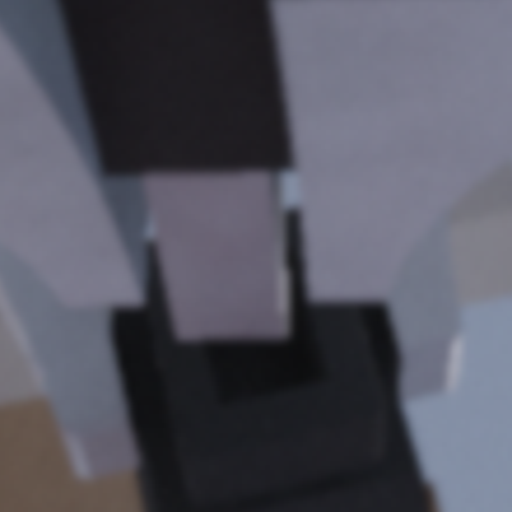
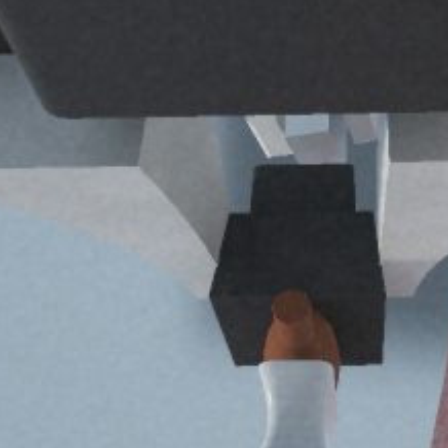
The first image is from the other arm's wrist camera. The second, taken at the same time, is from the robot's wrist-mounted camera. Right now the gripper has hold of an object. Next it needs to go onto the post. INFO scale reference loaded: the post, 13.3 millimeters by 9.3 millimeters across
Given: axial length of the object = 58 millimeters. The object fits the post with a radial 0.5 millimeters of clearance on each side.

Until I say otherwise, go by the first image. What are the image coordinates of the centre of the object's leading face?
(256, 324)
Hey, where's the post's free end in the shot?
(232, 270)
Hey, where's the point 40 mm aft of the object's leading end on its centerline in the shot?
(272, 480)
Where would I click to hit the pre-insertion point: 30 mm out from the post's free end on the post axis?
(252, 407)
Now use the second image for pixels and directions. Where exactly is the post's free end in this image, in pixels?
(316, 153)
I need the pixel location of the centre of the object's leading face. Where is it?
(307, 198)
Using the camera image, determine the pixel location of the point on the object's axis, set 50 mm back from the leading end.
(300, 441)
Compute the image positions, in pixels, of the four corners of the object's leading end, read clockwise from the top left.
(252, 164), (354, 162), (355, 228), (266, 230)
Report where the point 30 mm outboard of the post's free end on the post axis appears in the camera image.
(311, 280)
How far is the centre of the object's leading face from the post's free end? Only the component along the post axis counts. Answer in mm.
11.2 mm
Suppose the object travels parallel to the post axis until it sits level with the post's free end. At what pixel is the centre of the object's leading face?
(309, 154)
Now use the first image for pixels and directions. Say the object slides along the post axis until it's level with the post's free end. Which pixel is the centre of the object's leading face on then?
(249, 268)
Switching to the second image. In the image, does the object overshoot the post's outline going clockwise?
Yes.
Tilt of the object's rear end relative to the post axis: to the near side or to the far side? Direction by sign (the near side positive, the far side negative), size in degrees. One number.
+1
